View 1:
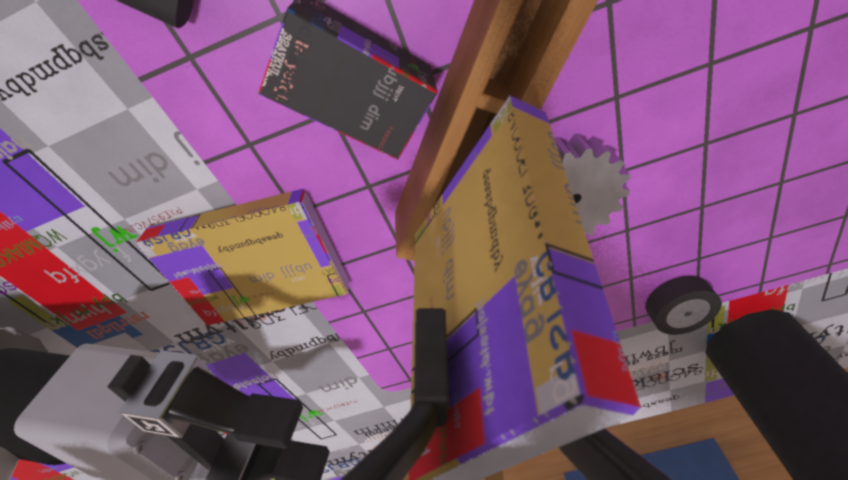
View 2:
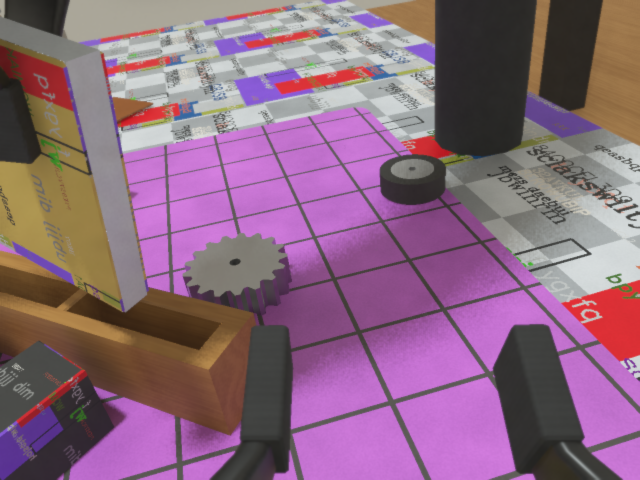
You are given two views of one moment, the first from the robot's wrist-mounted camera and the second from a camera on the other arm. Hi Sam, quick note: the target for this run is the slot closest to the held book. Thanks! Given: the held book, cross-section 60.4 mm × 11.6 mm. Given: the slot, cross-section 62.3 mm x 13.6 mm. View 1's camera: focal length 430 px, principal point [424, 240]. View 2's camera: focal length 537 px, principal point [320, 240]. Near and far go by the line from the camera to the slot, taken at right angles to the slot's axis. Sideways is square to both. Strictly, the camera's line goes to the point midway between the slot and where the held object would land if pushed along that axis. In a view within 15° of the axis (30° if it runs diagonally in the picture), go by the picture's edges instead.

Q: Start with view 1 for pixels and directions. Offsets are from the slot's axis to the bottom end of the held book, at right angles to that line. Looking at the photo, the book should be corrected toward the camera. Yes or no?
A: No
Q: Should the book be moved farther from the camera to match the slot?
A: Yes
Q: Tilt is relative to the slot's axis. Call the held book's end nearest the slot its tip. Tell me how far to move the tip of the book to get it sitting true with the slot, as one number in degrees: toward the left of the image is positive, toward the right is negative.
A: 7.2°
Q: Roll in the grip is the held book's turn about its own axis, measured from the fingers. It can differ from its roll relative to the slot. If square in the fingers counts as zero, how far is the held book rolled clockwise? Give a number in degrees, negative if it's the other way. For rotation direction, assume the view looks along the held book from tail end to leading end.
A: +26.2
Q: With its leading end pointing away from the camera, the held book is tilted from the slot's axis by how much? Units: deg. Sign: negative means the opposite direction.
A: -8.9
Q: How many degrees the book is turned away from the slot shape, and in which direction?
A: 5.3° clockwise
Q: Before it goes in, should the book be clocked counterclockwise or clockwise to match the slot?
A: counterclockwise
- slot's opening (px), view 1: [460, 188]
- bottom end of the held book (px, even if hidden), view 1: [471, 179]
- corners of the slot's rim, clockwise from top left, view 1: [477, 108], [512, 119], [447, 252], [417, 245]
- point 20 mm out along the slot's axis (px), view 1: [468, 218]
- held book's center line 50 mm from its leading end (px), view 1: [484, 317]
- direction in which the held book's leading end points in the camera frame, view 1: [0.01, -0.75, 0.66]
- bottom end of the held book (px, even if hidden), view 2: [71, 267]
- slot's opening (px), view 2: [140, 315]
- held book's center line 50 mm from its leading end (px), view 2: [31, 138]
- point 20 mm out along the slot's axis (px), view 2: [123, 272]
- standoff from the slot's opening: 23.3 mm
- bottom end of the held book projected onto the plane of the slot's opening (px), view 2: [94, 317]
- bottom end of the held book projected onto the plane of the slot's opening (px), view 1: [461, 146]
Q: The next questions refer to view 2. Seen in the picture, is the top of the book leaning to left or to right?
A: right
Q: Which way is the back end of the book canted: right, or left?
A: It's canted right.
